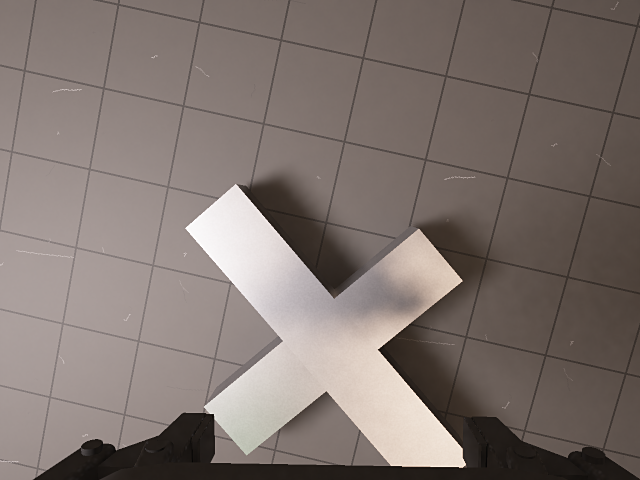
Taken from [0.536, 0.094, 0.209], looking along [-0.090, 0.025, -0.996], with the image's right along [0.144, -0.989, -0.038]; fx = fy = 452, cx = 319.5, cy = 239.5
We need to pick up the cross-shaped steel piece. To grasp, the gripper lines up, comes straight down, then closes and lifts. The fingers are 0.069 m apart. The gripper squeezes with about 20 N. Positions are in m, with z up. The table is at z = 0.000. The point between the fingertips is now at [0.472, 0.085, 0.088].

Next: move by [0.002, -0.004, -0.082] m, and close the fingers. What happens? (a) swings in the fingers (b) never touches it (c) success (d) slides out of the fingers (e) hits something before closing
e

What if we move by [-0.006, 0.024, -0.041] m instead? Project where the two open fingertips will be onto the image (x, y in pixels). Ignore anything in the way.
[181, 381] and [365, 383]

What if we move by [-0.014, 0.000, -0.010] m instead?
[218, 458] and [445, 462]

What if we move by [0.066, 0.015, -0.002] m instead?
[193, 192] and [448, 191]
